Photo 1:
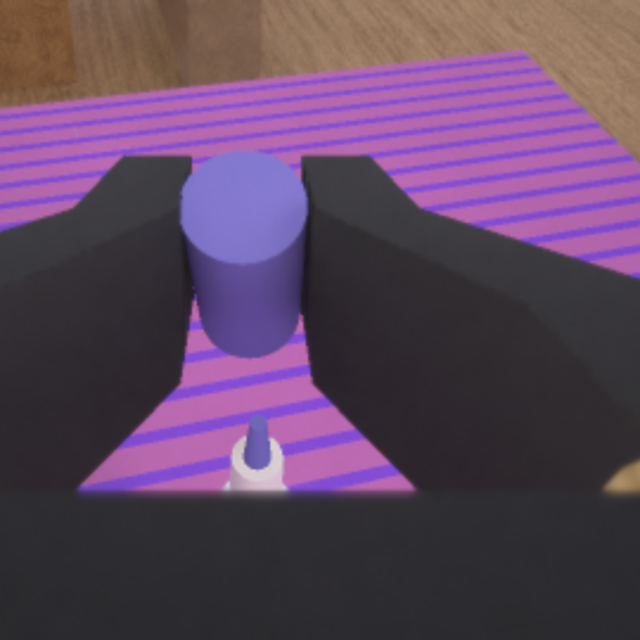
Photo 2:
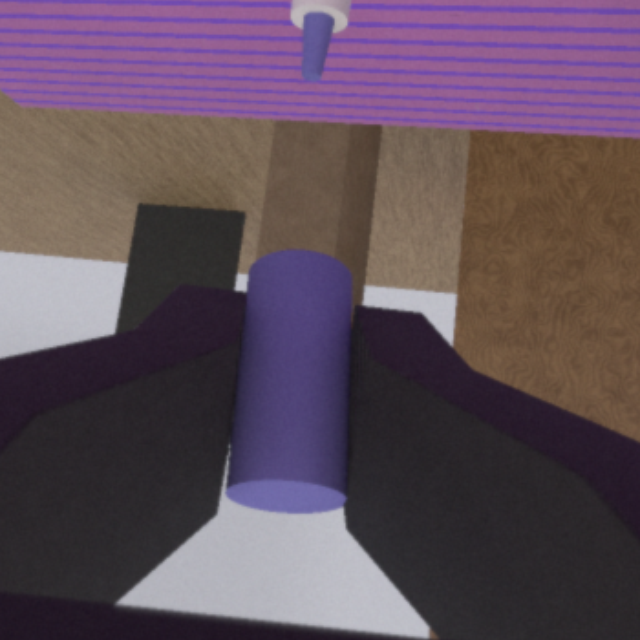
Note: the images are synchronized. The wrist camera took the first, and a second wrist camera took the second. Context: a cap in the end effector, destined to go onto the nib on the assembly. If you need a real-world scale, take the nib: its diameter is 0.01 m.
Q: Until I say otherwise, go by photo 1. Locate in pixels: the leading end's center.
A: (249, 308)

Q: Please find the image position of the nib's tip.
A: (258, 422)

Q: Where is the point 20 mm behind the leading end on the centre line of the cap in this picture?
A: (245, 246)

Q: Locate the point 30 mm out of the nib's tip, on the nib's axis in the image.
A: (263, 298)

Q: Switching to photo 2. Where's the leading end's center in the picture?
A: (300, 276)

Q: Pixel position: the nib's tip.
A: (311, 76)

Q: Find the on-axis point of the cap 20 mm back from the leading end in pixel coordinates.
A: (291, 413)

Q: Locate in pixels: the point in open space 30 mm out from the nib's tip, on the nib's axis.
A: (286, 267)

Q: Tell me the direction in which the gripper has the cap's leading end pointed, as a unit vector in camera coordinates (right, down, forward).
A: [0.06, -0.84, 0.54]

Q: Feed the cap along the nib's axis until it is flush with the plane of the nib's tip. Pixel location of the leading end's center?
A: (326, 69)

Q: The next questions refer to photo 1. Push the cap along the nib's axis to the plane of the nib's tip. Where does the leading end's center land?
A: (246, 440)

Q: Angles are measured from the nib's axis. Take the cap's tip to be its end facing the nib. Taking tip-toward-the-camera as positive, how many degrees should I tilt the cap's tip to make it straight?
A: 20 degrees

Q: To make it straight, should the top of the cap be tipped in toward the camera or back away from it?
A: It should be tipped 20 degrees back away from the camera.

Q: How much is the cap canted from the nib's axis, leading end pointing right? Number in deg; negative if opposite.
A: +2

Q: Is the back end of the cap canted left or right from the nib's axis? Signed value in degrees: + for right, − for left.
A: -2

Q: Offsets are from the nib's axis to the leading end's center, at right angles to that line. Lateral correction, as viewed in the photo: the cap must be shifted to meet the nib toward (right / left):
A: Right

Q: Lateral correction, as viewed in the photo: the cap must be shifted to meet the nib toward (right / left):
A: Right

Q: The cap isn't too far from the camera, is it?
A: No, it isn't.
